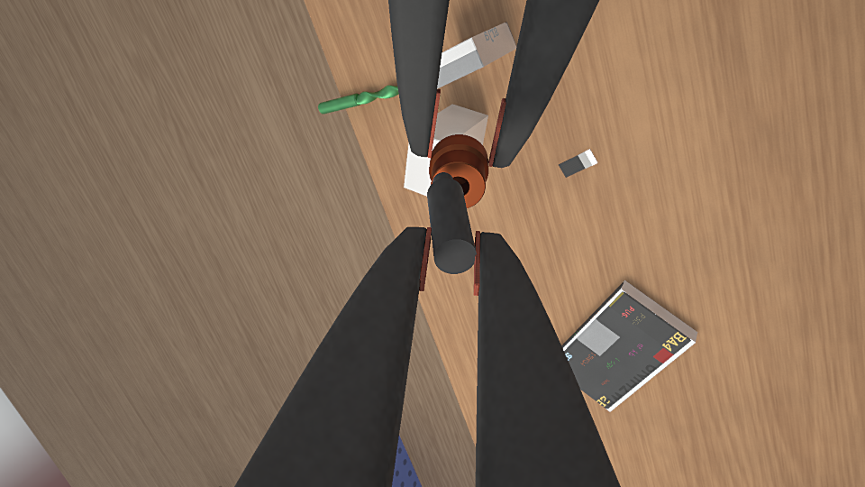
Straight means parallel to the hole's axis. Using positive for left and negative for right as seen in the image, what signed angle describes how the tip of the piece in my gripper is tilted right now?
7°
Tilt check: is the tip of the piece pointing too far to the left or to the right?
left
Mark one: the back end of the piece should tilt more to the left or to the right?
left
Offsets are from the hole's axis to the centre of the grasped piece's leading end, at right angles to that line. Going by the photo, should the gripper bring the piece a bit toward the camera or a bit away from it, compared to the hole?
A bit away from the camera, 6.2 mm.
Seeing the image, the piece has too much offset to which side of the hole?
The left
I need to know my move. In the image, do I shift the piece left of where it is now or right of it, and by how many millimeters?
Right of it, 6.0 mm
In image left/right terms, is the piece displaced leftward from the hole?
Yes
